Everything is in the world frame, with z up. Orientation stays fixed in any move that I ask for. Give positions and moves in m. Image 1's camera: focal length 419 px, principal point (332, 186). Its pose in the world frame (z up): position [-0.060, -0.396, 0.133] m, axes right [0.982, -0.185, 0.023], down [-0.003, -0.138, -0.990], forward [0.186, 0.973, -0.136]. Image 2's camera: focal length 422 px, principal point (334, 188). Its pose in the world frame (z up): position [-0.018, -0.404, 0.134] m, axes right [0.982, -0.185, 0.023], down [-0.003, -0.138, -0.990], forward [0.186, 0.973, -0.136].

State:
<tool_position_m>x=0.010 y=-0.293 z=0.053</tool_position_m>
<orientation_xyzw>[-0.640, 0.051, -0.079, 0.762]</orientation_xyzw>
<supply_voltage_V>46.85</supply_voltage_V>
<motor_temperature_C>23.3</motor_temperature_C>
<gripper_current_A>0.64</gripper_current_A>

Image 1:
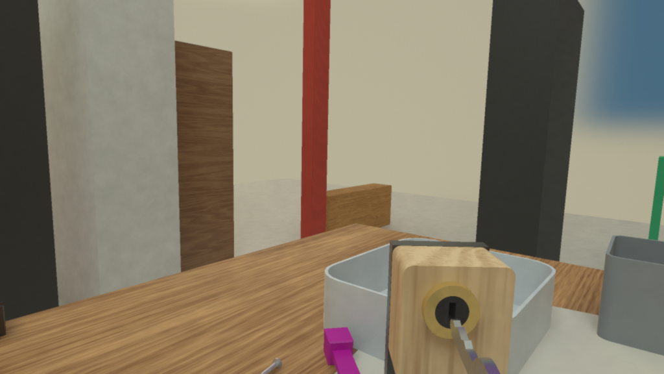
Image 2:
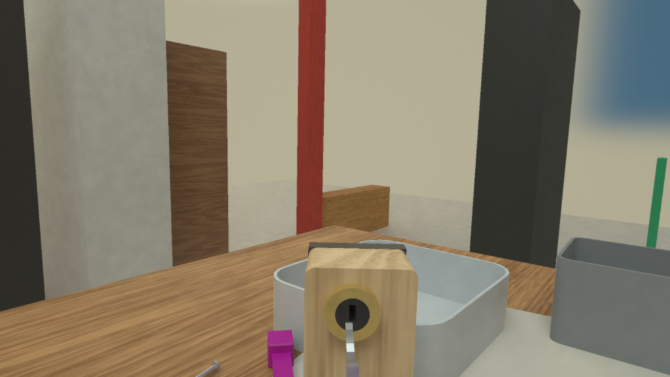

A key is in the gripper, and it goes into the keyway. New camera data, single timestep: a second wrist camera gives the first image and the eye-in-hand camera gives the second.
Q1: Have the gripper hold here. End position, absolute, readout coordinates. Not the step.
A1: x=0.010 y=-0.293 z=0.053
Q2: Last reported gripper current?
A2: 0.64 A
